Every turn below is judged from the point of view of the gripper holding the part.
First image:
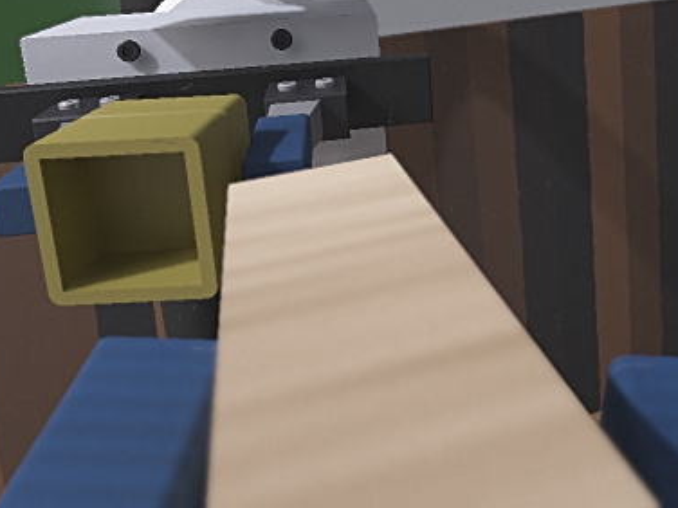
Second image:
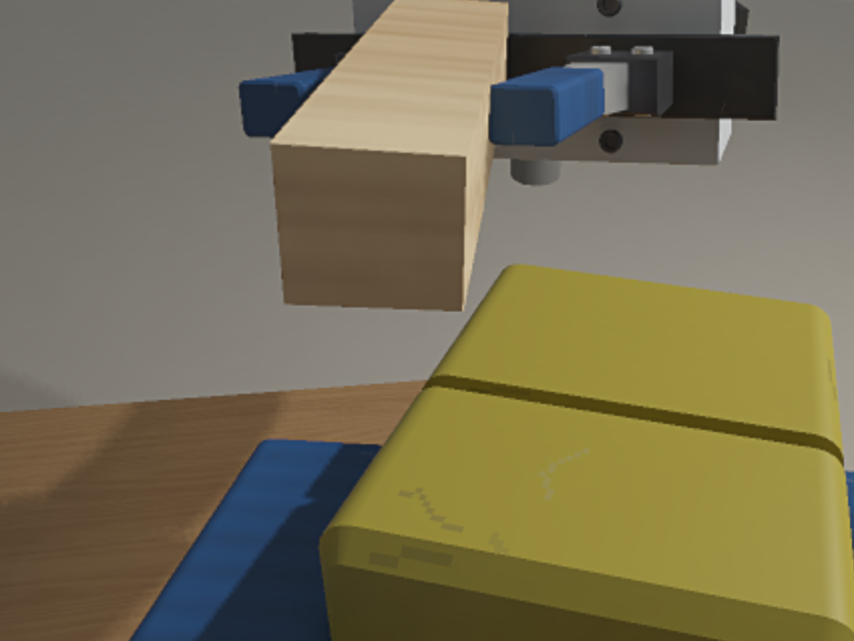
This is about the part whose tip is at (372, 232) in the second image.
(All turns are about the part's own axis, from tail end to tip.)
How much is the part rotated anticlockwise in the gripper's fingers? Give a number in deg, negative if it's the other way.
9
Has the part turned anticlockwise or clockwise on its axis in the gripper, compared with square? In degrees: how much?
anticlockwise, 9°
